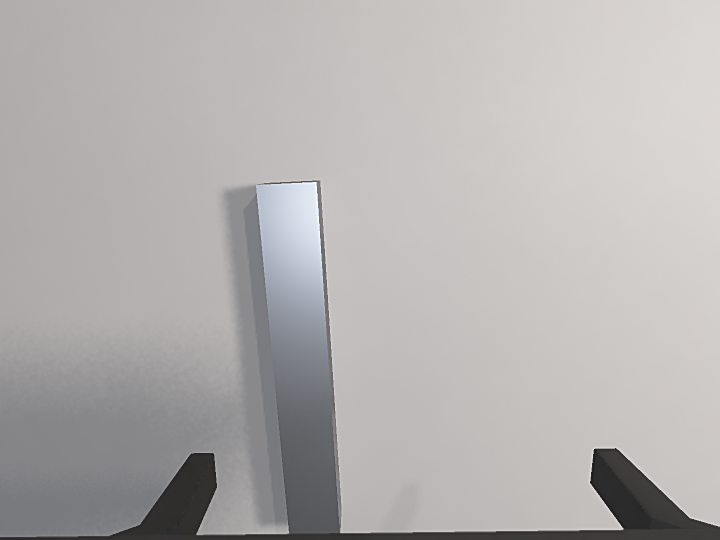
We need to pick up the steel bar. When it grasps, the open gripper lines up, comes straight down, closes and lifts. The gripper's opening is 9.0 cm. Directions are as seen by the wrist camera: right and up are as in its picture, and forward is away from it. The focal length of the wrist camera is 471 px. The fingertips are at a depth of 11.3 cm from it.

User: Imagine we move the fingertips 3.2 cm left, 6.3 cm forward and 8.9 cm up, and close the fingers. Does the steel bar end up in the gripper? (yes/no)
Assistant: no

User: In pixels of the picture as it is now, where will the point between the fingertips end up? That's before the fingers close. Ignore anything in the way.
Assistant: (302, 157)

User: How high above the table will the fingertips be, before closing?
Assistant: 0.6 cm
